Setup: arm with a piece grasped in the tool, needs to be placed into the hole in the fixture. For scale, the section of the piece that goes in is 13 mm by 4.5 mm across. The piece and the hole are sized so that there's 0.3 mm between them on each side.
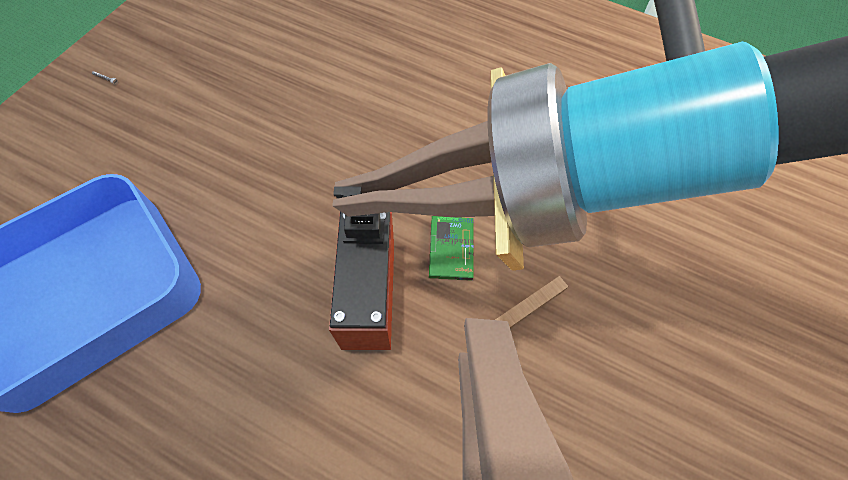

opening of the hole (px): x=361, y=220
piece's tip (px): x=357, y=213
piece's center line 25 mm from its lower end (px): x=348, y=194
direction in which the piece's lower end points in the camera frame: [0.04, 0.37, 0.93]
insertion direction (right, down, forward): [-0.03, 0.43, 0.90]
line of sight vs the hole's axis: 28.4°
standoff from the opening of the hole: 8 mm
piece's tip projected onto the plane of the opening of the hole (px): x=358, y=220
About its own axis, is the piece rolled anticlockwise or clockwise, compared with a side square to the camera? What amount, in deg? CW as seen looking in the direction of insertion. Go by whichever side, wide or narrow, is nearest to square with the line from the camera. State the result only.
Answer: clockwise, 26.6°
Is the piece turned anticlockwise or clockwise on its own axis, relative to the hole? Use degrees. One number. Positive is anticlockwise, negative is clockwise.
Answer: -2.5
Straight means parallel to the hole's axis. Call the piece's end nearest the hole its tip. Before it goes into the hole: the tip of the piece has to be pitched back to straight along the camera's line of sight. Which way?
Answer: Toward the lens
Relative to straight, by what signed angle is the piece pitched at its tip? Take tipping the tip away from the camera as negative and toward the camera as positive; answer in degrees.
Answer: -2.7°
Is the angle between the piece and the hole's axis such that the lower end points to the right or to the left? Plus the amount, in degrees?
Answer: right, 5.1°
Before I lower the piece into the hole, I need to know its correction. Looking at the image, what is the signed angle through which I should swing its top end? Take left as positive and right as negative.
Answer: -5.1°
